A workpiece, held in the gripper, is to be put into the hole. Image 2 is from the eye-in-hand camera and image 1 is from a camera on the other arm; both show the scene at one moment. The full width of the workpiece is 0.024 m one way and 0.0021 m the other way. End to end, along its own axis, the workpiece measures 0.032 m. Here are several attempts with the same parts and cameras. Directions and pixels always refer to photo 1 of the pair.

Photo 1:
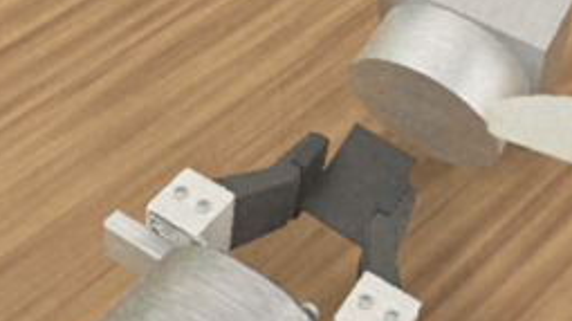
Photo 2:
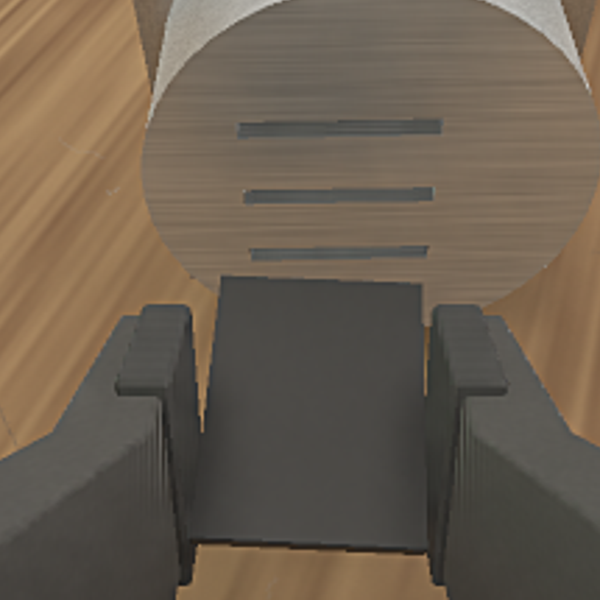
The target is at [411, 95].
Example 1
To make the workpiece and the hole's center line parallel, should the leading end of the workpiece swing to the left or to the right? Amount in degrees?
left, 0.7°

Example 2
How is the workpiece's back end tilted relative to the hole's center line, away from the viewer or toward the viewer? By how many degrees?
away, 8.7°

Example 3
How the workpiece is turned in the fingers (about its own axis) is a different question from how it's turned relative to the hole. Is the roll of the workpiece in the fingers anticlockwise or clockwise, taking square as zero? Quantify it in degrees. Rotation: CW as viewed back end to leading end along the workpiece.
anticlockwise, 0.2°
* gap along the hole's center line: 13 mm

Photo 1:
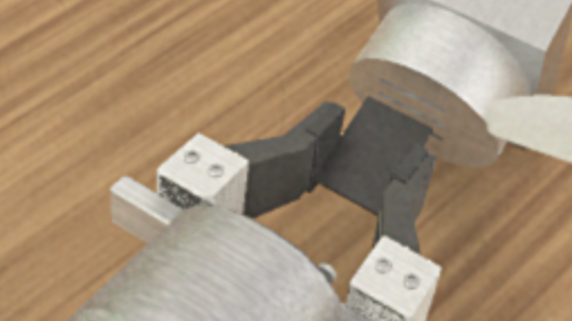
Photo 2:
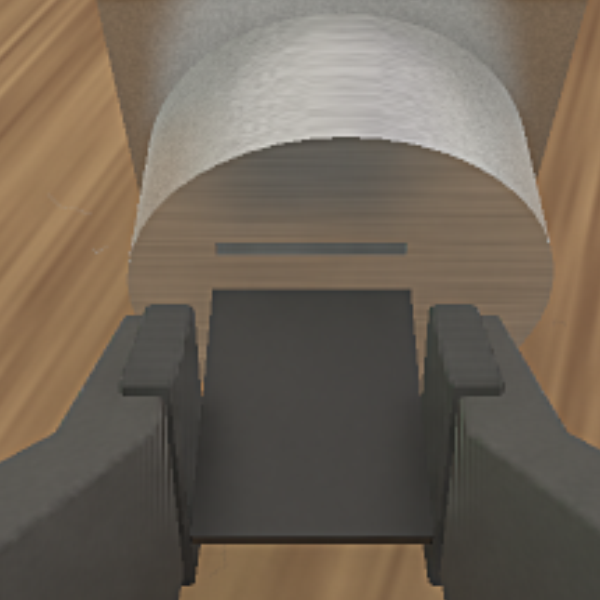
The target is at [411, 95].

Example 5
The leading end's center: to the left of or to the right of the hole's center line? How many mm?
0 mm

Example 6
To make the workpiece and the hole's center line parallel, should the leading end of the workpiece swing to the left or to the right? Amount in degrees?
0.0°

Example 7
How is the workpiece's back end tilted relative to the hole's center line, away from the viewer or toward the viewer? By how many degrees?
0.0°

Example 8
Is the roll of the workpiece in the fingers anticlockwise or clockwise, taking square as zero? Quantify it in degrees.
0.0°
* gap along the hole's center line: 7 mm

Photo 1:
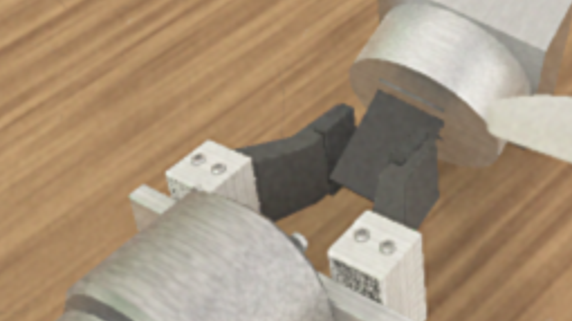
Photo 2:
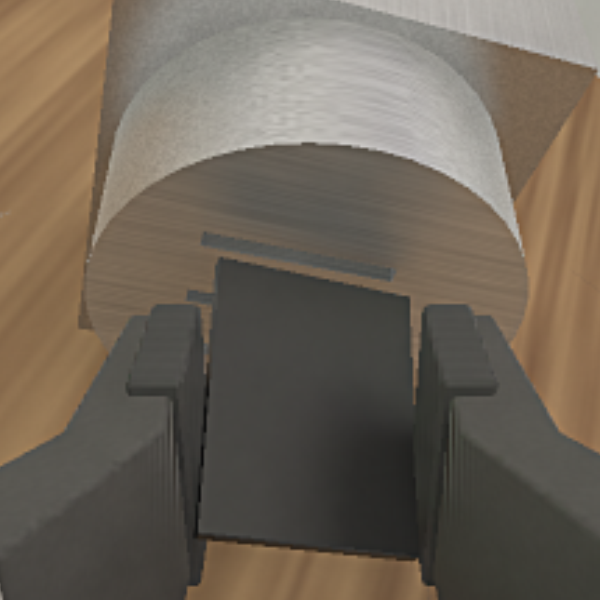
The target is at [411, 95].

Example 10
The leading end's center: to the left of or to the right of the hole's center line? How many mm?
right, 2 mm

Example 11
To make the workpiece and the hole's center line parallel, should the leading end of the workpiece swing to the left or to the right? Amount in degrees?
right, 4.2°

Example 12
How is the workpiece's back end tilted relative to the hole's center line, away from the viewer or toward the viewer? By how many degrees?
away, 9.4°

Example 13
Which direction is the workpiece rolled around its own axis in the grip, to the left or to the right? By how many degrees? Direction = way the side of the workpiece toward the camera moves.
right, 20.3°
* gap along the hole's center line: 3 mm
